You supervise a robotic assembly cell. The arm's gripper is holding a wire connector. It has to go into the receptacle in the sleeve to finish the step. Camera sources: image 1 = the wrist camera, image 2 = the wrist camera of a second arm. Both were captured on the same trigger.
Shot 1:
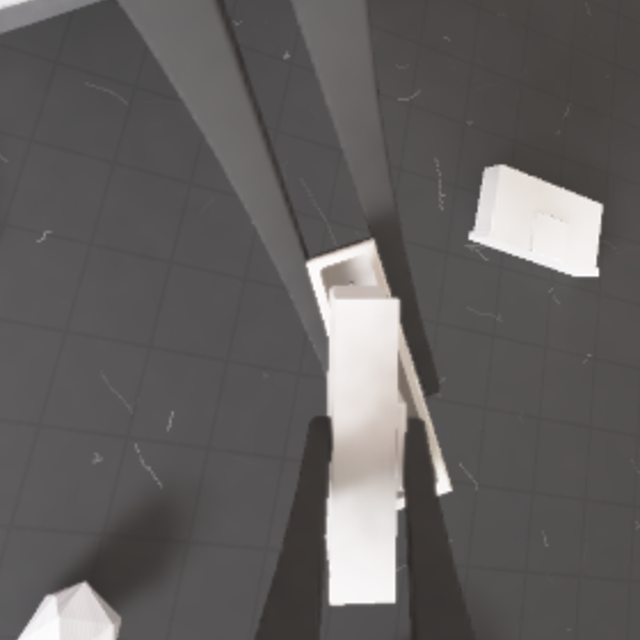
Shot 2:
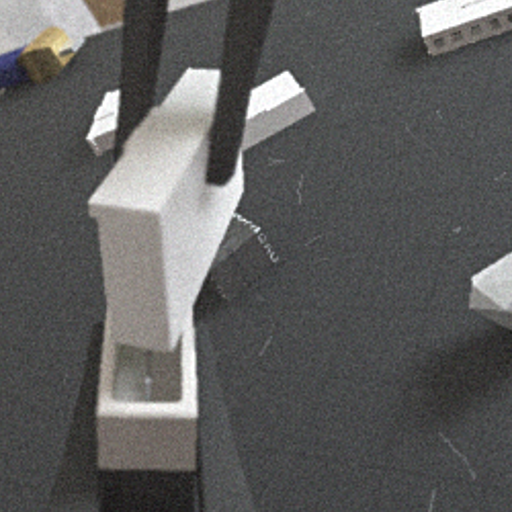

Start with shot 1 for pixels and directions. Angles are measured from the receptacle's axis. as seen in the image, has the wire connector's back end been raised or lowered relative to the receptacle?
it's been lowered.

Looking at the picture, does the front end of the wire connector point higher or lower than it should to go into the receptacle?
higher

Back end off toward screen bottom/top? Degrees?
Toward screen bottom, 2°

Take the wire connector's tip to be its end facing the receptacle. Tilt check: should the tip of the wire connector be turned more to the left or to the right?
right

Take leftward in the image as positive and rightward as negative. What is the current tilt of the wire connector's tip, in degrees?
5°

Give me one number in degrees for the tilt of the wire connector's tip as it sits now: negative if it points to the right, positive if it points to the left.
+5°

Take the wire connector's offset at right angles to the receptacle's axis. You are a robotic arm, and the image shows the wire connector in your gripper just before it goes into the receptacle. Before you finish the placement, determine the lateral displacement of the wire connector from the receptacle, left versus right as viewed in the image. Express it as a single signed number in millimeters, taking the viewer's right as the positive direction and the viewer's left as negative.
-4.1 mm

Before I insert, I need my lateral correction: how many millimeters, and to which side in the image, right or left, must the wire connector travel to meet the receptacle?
4.1 mm, right

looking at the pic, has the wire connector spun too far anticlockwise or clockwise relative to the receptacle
clockwise

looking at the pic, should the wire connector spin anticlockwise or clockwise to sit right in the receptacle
anticlockwise

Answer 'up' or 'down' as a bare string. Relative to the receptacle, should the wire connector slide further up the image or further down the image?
up

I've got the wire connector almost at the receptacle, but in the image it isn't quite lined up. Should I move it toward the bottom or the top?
top

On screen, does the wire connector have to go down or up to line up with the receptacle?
Up
